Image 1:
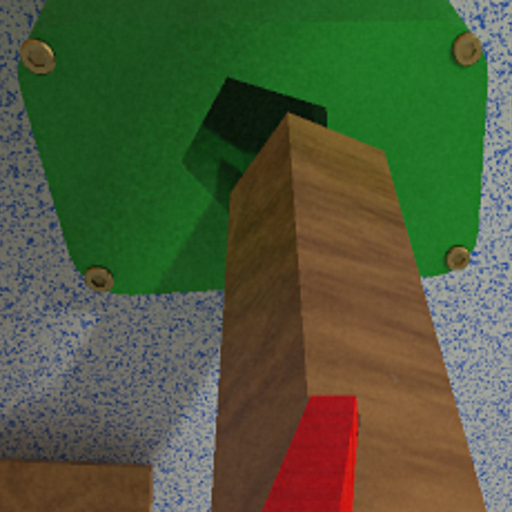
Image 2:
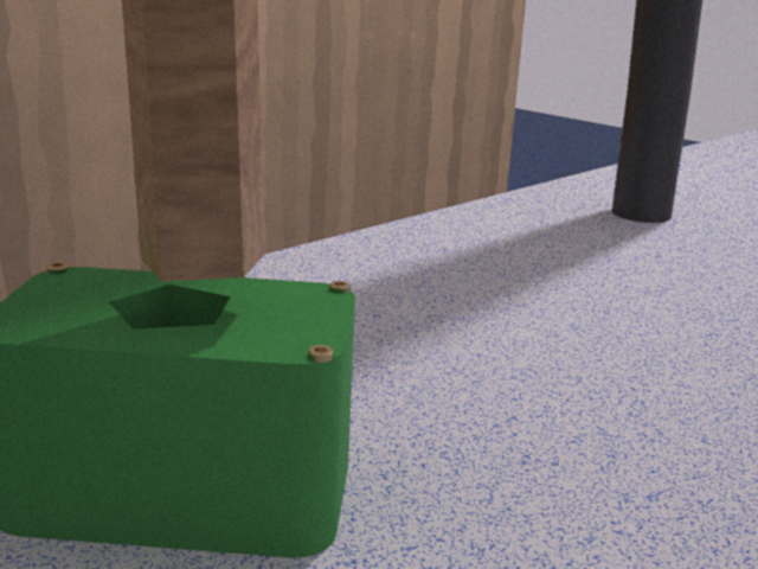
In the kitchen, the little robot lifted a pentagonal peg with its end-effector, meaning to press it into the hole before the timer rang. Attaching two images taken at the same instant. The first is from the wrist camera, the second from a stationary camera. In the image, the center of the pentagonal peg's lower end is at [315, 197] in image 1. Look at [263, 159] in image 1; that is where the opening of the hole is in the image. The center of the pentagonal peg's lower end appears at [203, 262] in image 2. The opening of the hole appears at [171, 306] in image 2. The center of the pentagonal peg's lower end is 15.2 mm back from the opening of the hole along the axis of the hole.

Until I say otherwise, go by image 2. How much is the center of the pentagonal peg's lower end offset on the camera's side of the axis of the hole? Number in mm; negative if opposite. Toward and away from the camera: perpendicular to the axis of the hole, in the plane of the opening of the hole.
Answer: 5
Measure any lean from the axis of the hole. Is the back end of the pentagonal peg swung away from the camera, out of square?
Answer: Yes
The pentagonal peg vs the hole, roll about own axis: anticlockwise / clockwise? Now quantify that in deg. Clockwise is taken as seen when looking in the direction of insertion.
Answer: Clockwise, 5°
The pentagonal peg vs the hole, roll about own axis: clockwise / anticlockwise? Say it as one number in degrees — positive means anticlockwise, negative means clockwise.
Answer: -5
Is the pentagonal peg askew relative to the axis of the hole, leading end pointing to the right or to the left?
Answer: Right
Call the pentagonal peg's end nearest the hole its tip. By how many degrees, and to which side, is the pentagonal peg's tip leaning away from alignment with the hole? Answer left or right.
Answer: 2 degrees, right
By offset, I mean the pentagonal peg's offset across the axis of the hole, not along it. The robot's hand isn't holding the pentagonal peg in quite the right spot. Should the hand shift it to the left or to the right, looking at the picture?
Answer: It should shift it to the left.
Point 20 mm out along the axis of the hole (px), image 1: [268, 196]
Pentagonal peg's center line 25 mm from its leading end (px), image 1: [320, 246]
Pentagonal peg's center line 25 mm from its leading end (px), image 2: [198, 175]
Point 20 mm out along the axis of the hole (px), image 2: [169, 241]
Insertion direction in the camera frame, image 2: [-0.05, 0.94, 0.35]
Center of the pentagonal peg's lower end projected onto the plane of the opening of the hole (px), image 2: [204, 312]
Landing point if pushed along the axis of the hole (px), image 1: [309, 169]
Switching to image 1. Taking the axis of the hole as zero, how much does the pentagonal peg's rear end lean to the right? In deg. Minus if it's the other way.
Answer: -2
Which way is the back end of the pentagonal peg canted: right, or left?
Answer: It's canted left.
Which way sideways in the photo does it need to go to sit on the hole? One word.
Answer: left
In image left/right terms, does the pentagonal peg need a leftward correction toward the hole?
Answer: Yes
